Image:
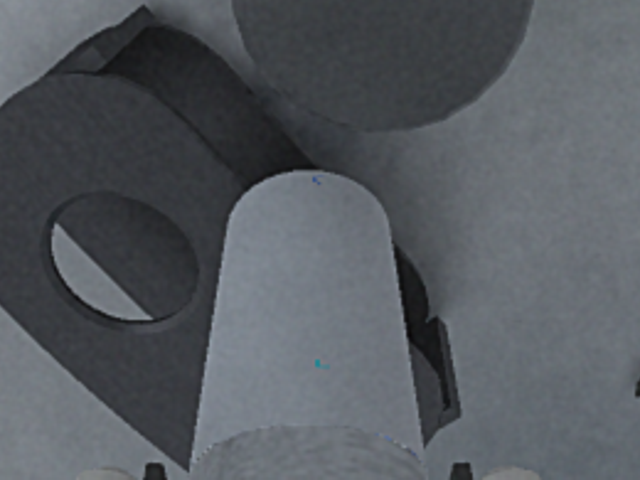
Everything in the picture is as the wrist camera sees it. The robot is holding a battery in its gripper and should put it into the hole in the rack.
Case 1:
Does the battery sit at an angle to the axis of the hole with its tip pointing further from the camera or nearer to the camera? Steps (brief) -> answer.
Tip at [308, 235]
30 mm back along its center line: [308, 408]
If it were straight, that would be at [290, 383]
The difference has a component of 22.3 px further from the camera
At about 7.42 px/mm, that's 22.3 / 7.42 = 3.0 mm
Its tail end leans asin(3.0 / 30) = 6° that way, so its tip points nearer to the camera
Answer: Nearer
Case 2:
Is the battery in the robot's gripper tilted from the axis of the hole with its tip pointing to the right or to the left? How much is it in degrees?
Left, 5°
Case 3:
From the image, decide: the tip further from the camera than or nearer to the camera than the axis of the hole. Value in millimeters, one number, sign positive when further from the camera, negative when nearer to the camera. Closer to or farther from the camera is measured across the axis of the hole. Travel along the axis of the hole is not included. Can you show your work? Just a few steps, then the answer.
Tip at [308, 235], hole at [120, 266]
Gap along the axis ≈ 2.3 mm
Pushed straight in, it lands at [309, 227]
Its miss has a component of 97.9 px nearer to the camera
Scale that way ≈ 5.96 px/mm
Offset = 97.9 / 5.96 = 16.4 mm
Answer: -16.4
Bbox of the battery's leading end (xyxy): [228, 169, 389, 294]
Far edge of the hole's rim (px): [104, 321]
